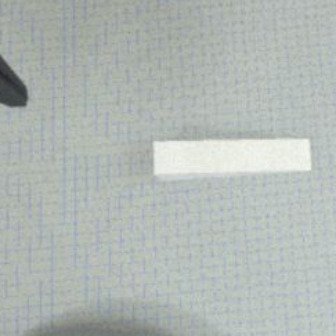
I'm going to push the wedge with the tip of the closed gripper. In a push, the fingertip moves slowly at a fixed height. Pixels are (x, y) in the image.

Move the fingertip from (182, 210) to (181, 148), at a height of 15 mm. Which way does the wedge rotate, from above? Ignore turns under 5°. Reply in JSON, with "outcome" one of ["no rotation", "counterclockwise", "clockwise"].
{"outcome": "clockwise"}
